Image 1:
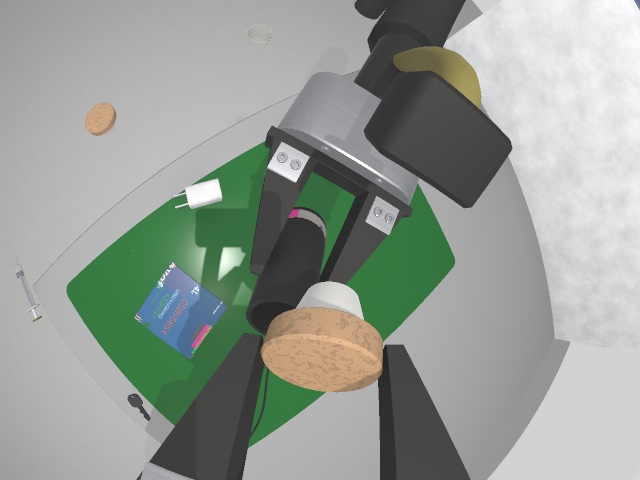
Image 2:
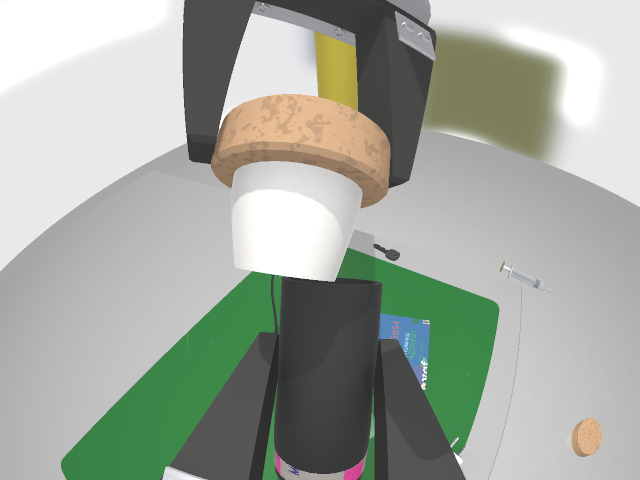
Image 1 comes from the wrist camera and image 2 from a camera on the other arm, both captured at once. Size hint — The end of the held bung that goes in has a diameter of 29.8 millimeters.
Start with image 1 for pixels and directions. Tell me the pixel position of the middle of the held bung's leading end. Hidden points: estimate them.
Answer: (332, 300)
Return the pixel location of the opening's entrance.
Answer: (279, 321)
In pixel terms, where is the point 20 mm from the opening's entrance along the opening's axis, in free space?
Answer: (272, 357)
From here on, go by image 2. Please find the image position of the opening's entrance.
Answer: (332, 280)
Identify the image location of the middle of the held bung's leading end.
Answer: (284, 274)
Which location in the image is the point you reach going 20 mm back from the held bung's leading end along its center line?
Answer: (297, 188)
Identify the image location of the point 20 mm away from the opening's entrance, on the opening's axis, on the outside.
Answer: (335, 221)
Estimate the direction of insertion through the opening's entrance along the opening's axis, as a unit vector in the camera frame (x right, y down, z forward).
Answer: [-0.05, 1.00, -0.08]
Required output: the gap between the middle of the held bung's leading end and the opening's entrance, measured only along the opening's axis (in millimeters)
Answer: 2.8
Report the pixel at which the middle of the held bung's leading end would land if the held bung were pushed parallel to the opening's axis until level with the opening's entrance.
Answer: (284, 287)
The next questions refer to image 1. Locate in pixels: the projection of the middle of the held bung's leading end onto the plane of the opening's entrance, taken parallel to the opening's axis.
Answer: (332, 295)
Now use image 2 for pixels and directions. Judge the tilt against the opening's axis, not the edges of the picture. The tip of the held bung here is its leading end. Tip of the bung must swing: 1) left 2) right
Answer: 2
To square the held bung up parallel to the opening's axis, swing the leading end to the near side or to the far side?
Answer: far side
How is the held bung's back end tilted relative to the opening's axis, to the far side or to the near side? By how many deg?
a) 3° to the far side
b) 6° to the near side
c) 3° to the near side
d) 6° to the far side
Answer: a
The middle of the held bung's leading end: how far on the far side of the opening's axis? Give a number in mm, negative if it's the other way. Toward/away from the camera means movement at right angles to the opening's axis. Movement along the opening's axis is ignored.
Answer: -30.1
